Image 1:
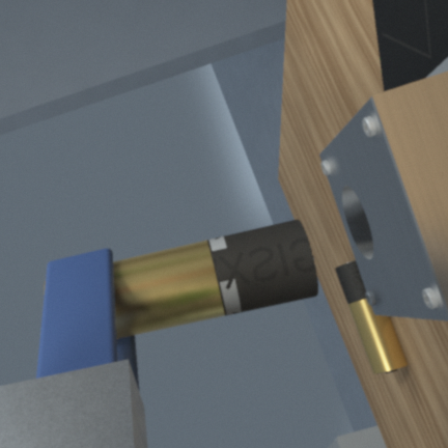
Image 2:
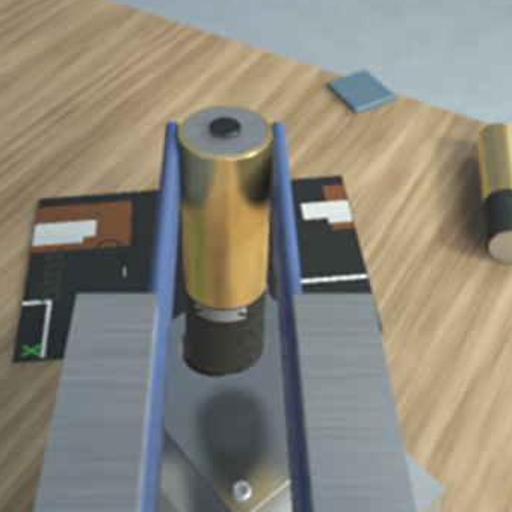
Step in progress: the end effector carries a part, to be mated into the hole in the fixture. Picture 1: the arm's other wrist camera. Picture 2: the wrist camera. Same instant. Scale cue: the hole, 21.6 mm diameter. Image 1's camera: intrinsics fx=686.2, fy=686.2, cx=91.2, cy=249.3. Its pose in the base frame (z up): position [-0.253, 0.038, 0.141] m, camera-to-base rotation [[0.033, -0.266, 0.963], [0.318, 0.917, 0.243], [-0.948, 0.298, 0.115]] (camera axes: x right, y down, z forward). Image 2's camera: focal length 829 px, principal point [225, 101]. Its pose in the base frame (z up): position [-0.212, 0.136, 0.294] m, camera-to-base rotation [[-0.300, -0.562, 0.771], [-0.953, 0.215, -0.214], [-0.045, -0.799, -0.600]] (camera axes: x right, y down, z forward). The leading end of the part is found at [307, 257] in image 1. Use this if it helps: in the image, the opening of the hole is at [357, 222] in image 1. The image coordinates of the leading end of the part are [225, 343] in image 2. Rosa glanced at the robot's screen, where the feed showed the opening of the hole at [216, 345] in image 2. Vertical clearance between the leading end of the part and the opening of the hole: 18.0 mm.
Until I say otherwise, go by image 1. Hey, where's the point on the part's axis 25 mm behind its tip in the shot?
[214, 278]
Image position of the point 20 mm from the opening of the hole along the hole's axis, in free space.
[287, 243]
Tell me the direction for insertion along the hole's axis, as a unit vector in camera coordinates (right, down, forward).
[0.95, -0.30, -0.11]
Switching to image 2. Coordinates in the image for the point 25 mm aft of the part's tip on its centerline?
[225, 276]
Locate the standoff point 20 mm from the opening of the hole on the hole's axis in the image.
[212, 300]
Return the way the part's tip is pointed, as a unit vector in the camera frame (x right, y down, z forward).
[0.00, 0.84, 0.55]
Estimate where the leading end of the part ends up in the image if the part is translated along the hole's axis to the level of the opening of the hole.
[227, 383]
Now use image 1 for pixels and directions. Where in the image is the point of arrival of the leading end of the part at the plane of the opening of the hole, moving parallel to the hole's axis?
[375, 236]
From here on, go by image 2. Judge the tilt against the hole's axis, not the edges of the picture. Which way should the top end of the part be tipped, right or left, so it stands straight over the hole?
It should be tipped left.
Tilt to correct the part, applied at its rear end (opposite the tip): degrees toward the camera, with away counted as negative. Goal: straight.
4°
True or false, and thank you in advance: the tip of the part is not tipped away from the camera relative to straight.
True
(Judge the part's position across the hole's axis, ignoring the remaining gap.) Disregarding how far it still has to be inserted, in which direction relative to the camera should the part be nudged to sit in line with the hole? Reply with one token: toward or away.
away
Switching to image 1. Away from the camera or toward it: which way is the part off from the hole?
toward
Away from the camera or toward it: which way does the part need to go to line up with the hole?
away
